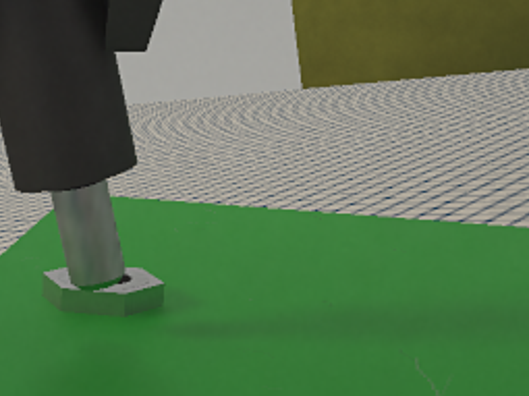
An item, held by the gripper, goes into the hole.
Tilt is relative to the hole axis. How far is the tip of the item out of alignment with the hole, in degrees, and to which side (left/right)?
14.4 degrees, right
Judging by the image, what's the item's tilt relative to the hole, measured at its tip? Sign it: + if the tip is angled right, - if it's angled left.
14.4°
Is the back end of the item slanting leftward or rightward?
It slants leftward.
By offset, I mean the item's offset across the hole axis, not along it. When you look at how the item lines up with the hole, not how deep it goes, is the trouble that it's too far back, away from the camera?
No
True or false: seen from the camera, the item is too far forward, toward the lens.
True
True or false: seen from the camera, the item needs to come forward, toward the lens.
False
